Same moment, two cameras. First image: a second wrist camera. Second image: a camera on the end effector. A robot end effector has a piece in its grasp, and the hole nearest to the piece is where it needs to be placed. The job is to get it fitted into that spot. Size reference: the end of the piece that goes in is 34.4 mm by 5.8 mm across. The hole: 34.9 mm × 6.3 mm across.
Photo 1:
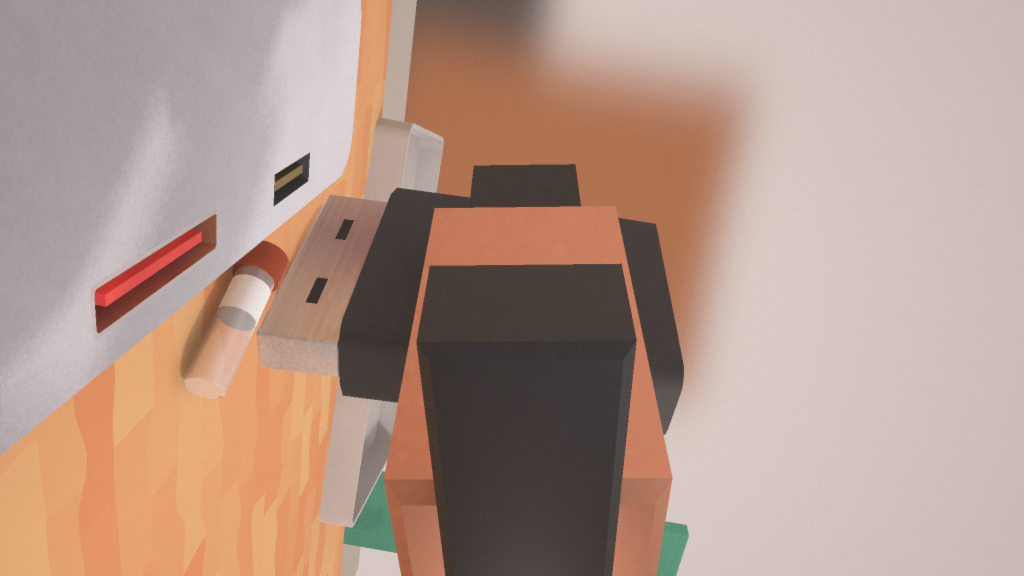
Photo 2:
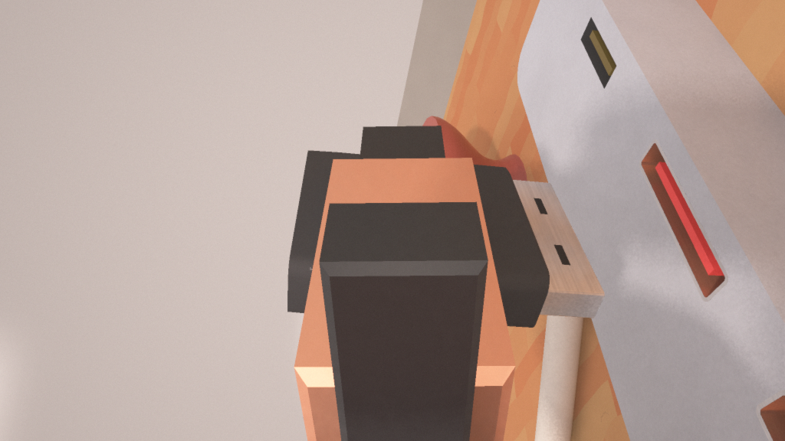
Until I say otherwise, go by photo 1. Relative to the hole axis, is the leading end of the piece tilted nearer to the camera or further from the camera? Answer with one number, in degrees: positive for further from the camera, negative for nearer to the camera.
-2
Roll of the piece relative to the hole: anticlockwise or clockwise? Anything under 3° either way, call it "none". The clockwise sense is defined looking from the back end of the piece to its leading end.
Anticlockwise
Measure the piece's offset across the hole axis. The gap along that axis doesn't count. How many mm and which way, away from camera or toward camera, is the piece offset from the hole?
6.4 mm toward the camera.
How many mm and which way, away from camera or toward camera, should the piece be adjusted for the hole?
6.4 mm away from the camera.
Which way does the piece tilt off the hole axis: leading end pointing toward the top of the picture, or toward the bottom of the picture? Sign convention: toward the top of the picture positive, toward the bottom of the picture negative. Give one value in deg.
-3
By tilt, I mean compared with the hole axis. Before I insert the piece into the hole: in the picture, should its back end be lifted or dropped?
Dropped
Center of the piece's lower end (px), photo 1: x=298, y=270
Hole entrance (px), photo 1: x=164, y=265
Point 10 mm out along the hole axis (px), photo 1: x=231, y=277
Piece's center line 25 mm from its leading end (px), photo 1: x=476, y=294
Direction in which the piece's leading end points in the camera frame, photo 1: [-0.99, -0.13, -0.03]
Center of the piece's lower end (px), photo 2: x=570, y=243
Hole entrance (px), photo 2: x=678, y=214
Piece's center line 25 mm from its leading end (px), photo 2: x=440, y=233
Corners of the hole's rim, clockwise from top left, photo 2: x=655, y=141, x=726, y=279, x=705, y=299, x=640, y=163
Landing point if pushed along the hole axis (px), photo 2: x=673, y=249
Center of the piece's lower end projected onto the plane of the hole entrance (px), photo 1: x=146, y=243
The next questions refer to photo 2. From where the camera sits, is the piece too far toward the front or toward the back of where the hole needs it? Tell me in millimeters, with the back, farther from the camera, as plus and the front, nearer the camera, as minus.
+0.6 mm
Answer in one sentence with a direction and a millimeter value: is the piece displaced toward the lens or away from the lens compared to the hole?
It is displaced 0.6 mm away from the lens.
